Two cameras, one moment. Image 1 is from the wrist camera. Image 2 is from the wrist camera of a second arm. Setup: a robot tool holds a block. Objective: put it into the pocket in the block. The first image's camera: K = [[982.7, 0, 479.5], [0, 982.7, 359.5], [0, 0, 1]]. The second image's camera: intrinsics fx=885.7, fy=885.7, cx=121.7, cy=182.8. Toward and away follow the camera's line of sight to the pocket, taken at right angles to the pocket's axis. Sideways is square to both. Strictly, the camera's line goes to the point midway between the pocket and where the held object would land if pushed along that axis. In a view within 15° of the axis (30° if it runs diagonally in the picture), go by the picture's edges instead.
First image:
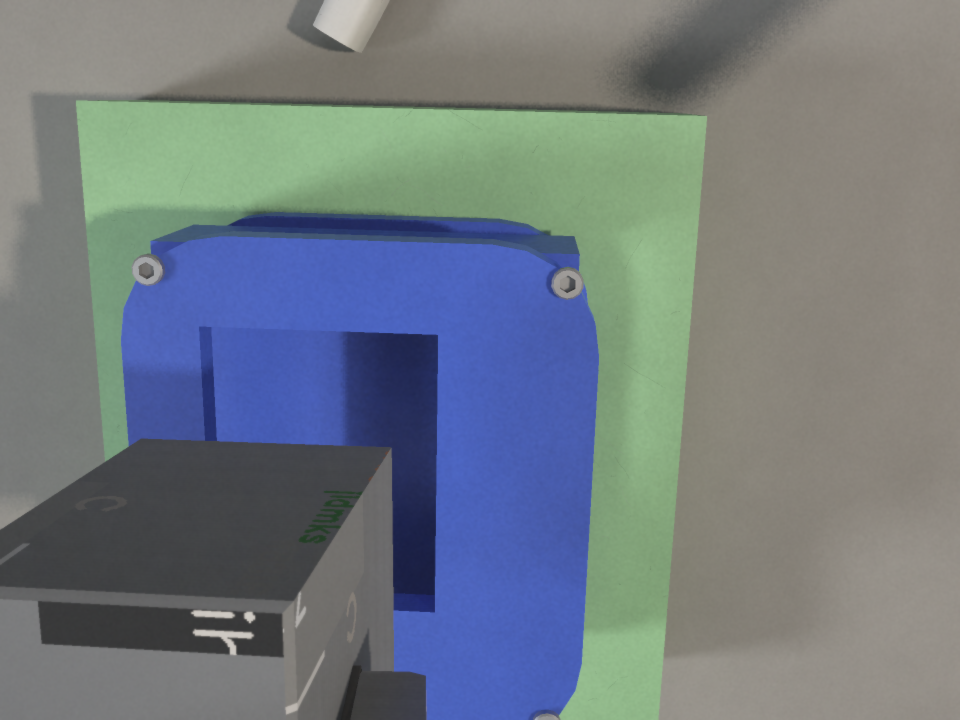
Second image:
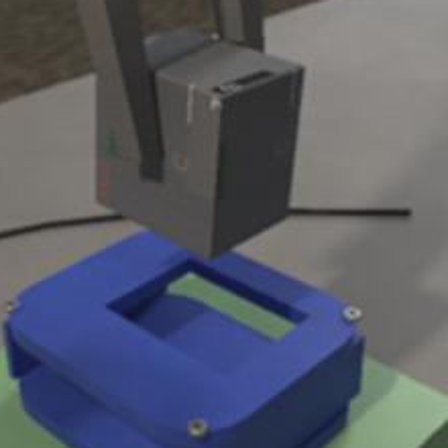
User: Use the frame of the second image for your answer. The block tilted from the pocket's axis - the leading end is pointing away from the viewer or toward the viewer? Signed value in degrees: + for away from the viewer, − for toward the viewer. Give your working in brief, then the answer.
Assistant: If it were straight, the block would be seen about 62° from end-on
It's seen about 61° from end-on
Its tail end leans 62 - 61 = 1° toward the viewer, so its leading end points away from the viewer
Answer: 1
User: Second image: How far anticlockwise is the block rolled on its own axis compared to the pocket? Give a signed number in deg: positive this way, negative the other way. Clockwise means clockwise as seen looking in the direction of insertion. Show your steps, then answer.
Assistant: Across its leading end, its midline runs from (138, 187) to (248, 240)
Matched to the pocket, that would run from (139, 186) to (247, 240)
So it's rolled about 1° anticlockwise
Answer: 1
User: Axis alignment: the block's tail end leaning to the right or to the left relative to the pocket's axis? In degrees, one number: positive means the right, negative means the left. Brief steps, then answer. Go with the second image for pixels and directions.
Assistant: Leading end at (190, 212)
30 mm back along its center line: (195, 114)
If it were straight, that would be at (187, 114)
The difference has a component of 8.0 px to the right
At about 3.72 px/mm, that's 8.0 / 3.72 = 2.2 mm
Its tail end leans asin(2.2 / 30) = 4° that way, so its leading end points to the left
Answer: 4
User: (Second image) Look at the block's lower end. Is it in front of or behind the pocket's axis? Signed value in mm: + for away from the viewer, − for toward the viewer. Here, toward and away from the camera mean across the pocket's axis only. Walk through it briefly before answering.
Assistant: The second image: leading end at (190, 212), pocket at (205, 310)
The first image: leading end at (272, 597), pocket at (320, 474)
Let g be the gap along the axis, d the offset away from the second image's camera, and s the offset to the right in the second image
s ≈ -3.7 mm
In the second image it looks 27.8 mm out along the axis: 0.82 g + 0.57 d = 27.8
In the first image it looks 17.3 mm out along the axis: 0.42 g + 0.86 d - 0.28 s = 17.3
Solving: g = 31.4 mm, d = 3.6 mm
Answer: 3.6
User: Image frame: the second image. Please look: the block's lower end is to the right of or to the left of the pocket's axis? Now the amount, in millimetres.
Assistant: 3.7 mm left
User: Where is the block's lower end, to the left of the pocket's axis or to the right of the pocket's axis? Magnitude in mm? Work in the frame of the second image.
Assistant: 3.7 mm left
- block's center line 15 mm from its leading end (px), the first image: (234, 651)
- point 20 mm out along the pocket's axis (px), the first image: (292, 525)
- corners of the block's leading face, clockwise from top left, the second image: (99, 204), (174, 171), (283, 220), (209, 261)
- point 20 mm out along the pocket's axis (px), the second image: (204, 252)
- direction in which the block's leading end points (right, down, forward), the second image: [-0.02, 0.89, 0.45]
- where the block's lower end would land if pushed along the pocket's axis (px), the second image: (192, 304)
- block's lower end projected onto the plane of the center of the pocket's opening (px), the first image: (321, 503)
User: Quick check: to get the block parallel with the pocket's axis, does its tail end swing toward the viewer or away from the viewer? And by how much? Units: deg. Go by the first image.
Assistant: 2 deg away
